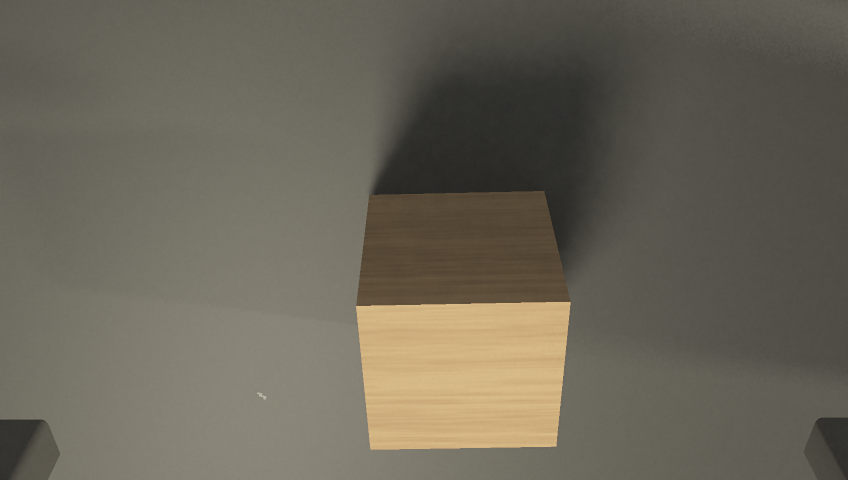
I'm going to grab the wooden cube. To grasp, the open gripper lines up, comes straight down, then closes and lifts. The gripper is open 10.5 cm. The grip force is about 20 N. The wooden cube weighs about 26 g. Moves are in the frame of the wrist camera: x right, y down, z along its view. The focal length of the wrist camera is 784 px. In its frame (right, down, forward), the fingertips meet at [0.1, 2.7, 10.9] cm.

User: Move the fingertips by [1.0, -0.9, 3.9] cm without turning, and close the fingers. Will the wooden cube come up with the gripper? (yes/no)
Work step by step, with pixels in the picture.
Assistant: Open fingertips: [204, 336] and [760, 334]
Their height above the table: 2.4 cm
Way in: clear.
The fingers overlap it by 1.1 cm from their tips.
Width at the pads: 3.4 cm
Once gripped, the pads press on it head-on.
Weight: about 26 g
Center of mass: [459, 316], 0.1 cm horizontally from the middle of where it's gripped
The pads can hold that.
Answer: yes

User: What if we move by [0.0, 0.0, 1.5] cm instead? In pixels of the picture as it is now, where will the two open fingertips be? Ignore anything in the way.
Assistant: [100, 412] and [760, 410]

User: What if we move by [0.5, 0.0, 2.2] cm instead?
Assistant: [146, 404] and [774, 402]
